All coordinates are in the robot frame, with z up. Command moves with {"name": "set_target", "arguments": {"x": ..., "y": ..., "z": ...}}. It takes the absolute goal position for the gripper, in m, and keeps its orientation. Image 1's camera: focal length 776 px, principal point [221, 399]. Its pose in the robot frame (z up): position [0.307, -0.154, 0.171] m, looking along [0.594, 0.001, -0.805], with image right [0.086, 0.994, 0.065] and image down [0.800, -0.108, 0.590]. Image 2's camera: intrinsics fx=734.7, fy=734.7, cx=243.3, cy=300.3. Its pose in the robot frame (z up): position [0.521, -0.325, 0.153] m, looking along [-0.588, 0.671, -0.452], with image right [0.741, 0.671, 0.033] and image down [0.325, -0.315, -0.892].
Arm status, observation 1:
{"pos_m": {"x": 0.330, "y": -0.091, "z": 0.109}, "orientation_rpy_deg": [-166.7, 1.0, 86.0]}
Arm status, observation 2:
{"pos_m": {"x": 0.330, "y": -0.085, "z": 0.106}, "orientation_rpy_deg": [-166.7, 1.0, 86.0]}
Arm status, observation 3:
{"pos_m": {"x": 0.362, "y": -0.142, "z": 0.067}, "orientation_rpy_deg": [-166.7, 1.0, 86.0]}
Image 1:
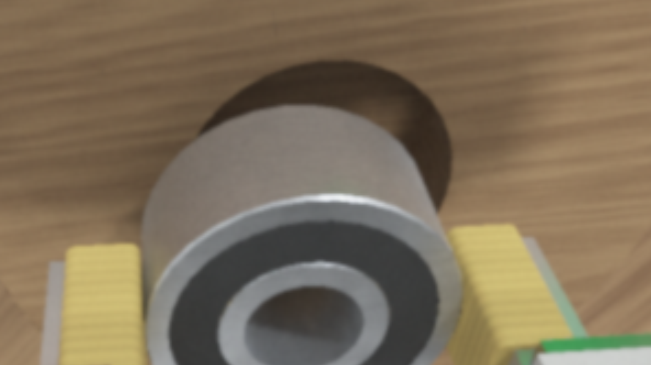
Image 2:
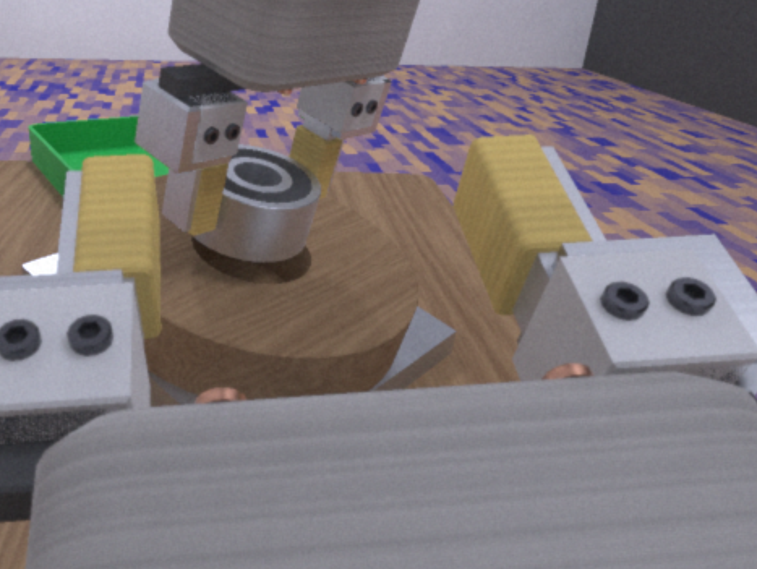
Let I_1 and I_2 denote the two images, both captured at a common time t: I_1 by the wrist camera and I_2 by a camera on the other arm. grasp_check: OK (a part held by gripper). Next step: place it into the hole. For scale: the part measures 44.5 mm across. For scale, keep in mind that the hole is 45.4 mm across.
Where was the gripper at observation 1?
{"x": 0.330, "y": -0.091, "z": 0.109}
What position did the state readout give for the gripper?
{"x": 0.362, "y": -0.142, "z": 0.067}
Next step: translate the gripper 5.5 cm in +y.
{"name": "set_target", "arguments": {"x": 0.362, "y": -0.087, "z": 0.067}}
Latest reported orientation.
[-166.7, 1.0, 86.0]
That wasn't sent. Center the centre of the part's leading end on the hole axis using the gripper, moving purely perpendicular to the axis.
{"name": "set_target", "arguments": {"x": 0.362, "y": -0.135, "z": 0.067}}
